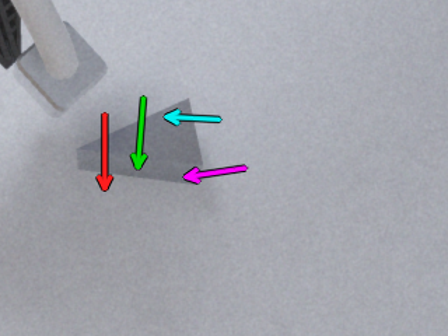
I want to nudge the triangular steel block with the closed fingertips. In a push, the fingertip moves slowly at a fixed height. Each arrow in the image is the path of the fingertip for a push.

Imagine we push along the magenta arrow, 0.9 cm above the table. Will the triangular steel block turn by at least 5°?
Yes

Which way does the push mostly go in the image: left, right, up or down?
left
